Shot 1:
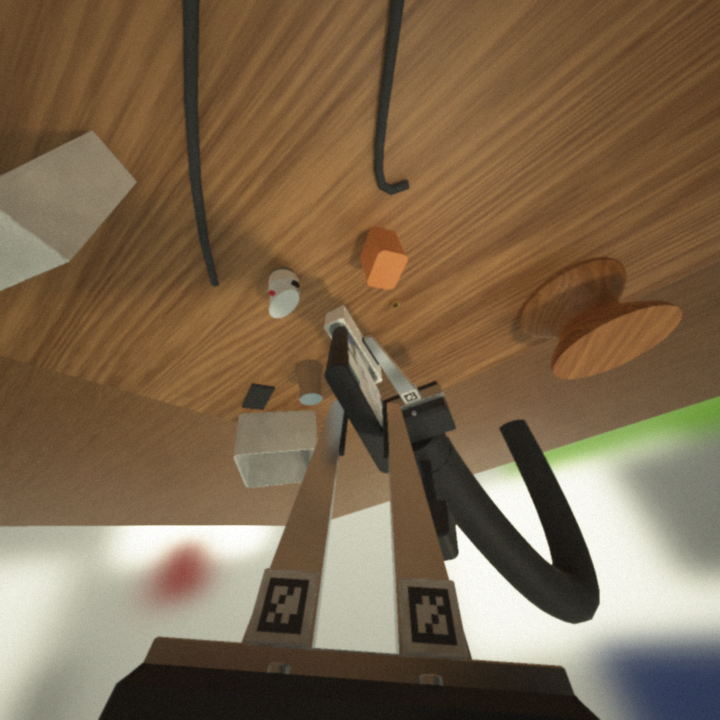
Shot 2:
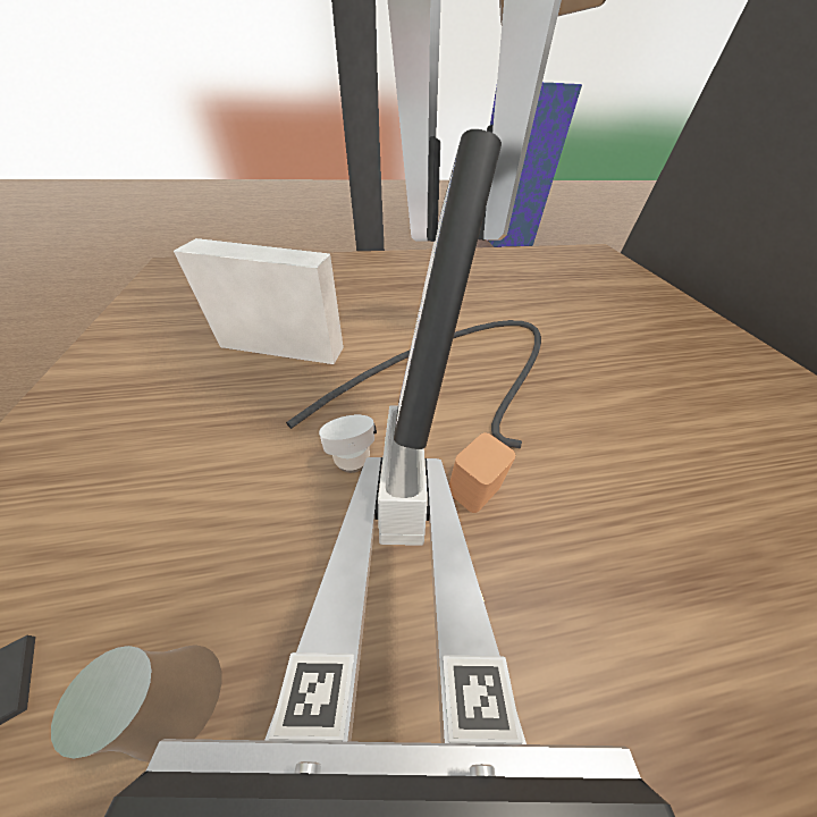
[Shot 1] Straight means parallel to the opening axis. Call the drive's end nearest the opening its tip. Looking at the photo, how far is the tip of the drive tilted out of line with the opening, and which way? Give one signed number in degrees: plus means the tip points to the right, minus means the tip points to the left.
-2.5°
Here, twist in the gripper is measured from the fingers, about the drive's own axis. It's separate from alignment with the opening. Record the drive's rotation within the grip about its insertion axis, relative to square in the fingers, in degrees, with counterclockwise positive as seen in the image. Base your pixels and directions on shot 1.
+28.5°
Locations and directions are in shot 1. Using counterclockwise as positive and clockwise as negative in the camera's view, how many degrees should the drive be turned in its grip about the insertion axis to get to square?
-28.5°
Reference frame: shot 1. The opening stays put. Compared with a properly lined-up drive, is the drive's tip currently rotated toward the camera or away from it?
The tip is rotated 18.2° away from the camera.
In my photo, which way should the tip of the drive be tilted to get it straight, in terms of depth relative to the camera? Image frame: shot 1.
Toward the camera
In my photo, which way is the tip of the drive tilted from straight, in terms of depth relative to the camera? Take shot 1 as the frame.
Away from the camera
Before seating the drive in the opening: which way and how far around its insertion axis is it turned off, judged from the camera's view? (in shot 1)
clockwise 1.5°
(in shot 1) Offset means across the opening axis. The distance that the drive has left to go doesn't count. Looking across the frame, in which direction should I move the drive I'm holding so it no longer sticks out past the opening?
To the left.
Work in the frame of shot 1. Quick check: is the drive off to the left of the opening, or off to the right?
It's off to the right.
